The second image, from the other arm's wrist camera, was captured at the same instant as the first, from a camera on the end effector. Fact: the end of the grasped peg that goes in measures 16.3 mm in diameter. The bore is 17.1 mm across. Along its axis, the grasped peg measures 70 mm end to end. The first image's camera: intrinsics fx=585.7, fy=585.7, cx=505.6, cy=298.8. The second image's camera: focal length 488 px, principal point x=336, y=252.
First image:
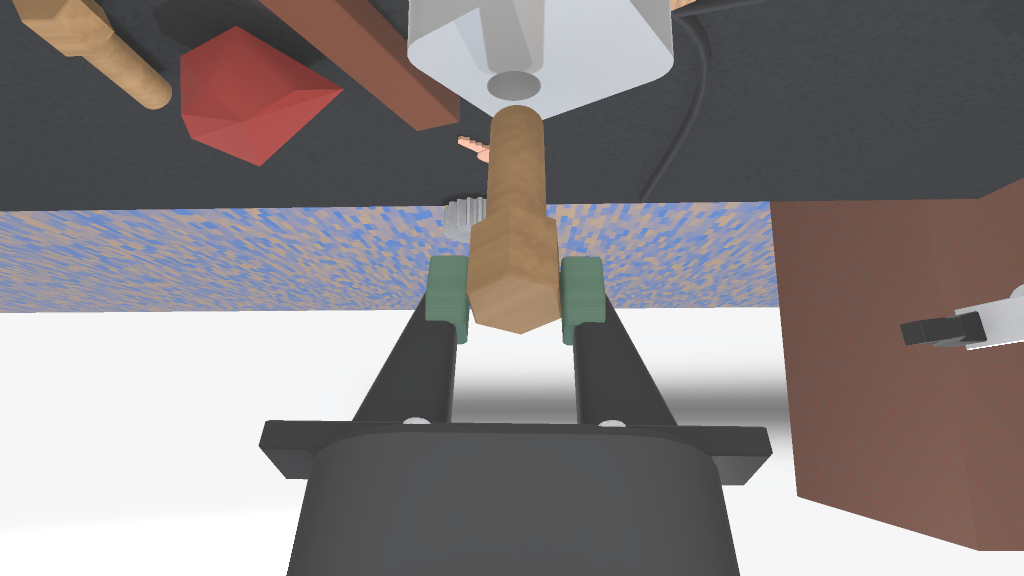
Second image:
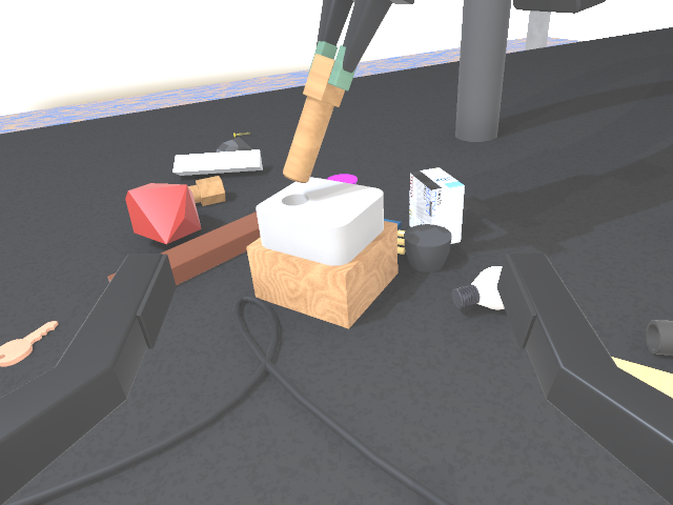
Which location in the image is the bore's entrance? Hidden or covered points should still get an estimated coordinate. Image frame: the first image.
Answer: x=513, y=86

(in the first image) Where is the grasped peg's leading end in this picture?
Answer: x=517, y=125

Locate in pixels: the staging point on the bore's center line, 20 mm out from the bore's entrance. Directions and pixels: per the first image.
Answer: x=514, y=145

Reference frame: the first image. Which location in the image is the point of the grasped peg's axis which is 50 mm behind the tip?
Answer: x=515, y=245

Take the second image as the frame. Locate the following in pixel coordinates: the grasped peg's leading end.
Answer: x=295, y=178

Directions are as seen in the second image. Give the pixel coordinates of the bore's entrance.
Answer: x=295, y=199

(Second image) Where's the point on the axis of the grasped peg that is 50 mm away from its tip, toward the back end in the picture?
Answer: x=322, y=96

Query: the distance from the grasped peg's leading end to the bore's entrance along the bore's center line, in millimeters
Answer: 14 mm

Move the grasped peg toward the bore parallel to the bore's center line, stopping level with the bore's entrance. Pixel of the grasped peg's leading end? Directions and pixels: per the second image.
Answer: x=297, y=199

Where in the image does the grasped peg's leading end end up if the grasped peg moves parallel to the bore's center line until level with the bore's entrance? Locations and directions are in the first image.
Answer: x=516, y=84

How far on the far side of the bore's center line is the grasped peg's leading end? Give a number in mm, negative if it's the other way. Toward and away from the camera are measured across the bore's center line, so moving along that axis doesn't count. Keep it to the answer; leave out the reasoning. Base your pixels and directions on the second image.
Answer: -1

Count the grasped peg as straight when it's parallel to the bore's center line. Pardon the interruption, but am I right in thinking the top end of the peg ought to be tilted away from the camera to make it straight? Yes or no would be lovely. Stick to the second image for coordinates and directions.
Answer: No

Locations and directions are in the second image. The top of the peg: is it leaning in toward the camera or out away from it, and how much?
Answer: Out away from the camera, 8.2 degrees

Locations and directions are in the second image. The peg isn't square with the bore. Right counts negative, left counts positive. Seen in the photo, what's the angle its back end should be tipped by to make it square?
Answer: 24.7°

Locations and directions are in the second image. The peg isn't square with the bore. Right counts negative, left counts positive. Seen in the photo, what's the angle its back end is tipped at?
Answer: -24.7°
